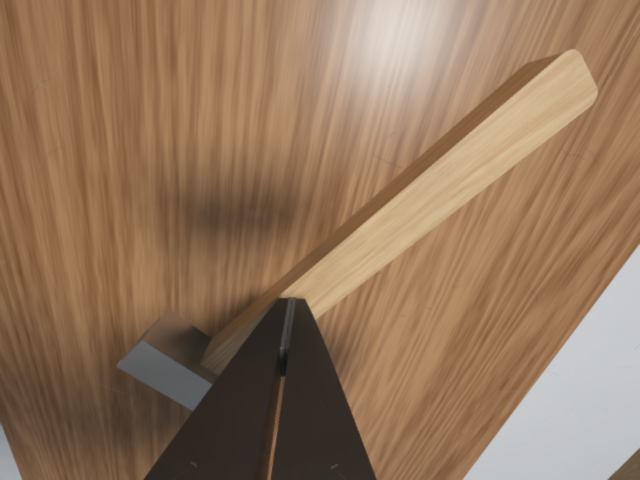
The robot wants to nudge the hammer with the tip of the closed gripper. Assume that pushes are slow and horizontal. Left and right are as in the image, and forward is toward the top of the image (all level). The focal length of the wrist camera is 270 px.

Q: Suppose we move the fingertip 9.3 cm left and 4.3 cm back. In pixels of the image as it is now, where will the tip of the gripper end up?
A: (128, 372)

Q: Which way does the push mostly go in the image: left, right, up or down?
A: left

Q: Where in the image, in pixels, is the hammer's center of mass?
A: (218, 360)

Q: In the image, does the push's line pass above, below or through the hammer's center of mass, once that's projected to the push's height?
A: Above it

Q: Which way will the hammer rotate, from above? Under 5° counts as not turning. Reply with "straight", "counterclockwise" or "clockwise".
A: counterclockwise

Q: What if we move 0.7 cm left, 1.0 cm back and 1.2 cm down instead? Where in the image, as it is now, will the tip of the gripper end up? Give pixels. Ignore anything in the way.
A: (282, 311)

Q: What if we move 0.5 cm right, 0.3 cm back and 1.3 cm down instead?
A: (304, 298)

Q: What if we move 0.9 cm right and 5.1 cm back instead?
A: (311, 382)
